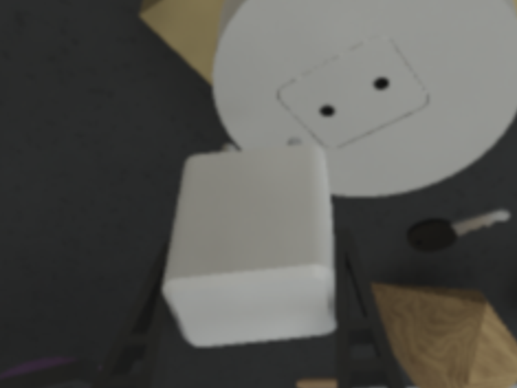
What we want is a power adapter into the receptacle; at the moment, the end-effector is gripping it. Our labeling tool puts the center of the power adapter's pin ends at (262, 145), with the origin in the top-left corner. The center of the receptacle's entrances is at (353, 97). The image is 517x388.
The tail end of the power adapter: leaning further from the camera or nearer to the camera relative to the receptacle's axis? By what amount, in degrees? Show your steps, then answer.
If it were straight, the power adapter would be seen about 46° from end-on
It's seen about 36° from end-on
Its tail end leans 46 - 36 = 10° nearer to the camera, so its leading end points further from the camera
=> 10° nearer
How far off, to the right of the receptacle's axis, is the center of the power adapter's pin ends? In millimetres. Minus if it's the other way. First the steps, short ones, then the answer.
Leading end at (262, 145), receptacle at (353, 97)
Gap along the axis ≈ 16.0 mm
Pushed straight in, it lands at (264, 106)
Its miss has a component of 89.3 px to the left
Scale that way ≈ 3.34 px/mm
Offset = 89.3 / 3.34 = 26.7 mm
=> -26.7
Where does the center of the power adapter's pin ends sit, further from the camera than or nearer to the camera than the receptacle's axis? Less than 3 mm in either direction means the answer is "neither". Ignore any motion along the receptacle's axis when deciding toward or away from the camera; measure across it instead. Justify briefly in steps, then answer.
Leading end at (262, 145), receptacle at (353, 97)
Gap along the axis ≈ 16.0 mm
Pushed straight in, it lands at (264, 106)
Its miss has a component of 10.9 px further from the camera
Scale that way ≈ 2.55 px/mm
Offset = 10.9 / 2.55 = 4.3 mm
=> further
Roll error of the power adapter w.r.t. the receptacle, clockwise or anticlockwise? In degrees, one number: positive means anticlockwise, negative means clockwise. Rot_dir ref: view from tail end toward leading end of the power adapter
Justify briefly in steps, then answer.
Across its leading end, its midline runs from (222, 149) to (302, 141)
Matched to the receptacle, that would run from (231, 164) to (294, 126)
So it's rolled about 28° clockwise
=> -28
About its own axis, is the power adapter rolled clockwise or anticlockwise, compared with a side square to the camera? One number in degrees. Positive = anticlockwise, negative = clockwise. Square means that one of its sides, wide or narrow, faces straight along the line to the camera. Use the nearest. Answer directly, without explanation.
12
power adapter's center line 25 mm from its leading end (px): (259, 204)
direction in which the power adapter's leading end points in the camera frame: [-0.07, -0.73, 0.68]
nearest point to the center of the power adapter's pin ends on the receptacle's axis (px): (355, 136)
